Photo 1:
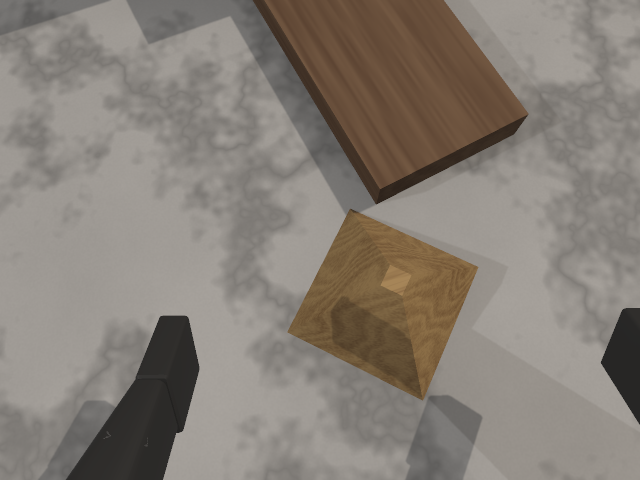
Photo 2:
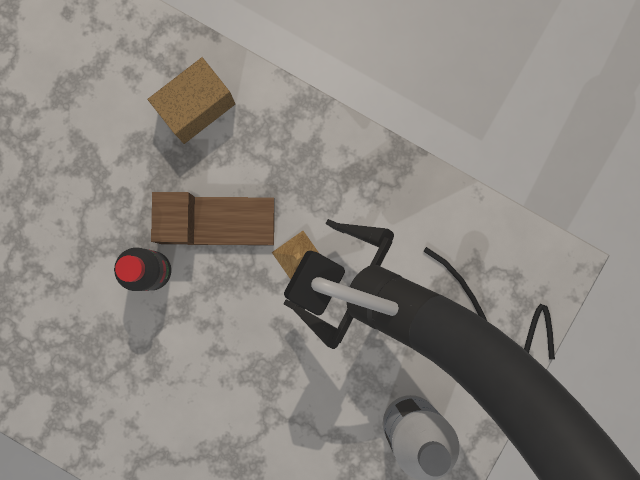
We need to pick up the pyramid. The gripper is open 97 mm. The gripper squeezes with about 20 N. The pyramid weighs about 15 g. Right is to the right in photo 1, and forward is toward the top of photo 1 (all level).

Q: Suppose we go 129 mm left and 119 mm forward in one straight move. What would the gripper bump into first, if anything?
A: Nothing
